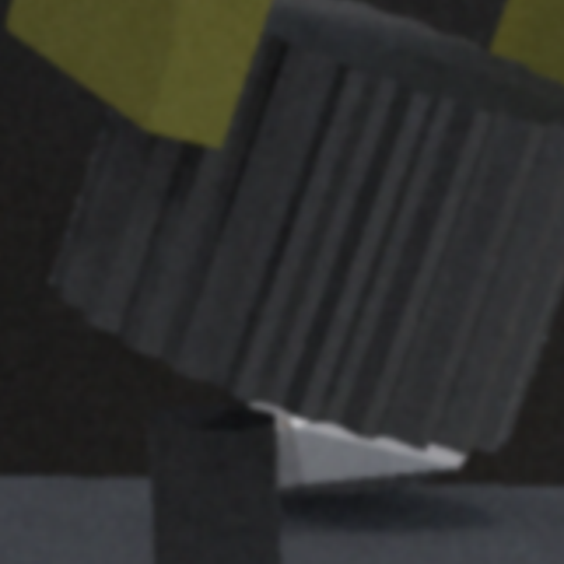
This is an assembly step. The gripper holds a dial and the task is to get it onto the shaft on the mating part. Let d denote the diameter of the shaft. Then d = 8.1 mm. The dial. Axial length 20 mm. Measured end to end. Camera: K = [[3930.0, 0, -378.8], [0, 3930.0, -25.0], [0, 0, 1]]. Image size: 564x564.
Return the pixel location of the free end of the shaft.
[212, 417]
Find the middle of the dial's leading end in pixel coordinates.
[278, 354]
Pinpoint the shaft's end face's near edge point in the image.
[212, 431]
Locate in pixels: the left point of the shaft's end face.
[148, 418]
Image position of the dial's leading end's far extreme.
[277, 306]
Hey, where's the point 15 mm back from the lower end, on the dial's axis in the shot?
[358, 128]
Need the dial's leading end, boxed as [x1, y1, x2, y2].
[68, 268, 489, 446]
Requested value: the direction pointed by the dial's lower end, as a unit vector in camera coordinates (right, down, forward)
[-0.30, 0.94, 0.18]
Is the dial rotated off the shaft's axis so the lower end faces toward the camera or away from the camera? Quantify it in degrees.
Away, 2°
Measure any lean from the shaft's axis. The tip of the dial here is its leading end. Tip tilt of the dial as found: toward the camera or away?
As found, the tip is tilted 2° away from the camera.
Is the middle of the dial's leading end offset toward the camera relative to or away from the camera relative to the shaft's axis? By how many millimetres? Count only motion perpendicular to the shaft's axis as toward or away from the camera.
Toward, 6.6 mm
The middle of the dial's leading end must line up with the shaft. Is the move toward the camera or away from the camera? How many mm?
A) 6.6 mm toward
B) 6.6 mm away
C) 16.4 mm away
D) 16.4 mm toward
B
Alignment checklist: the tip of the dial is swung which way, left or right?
left
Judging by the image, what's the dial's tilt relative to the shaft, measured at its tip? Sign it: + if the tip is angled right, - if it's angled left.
-21°
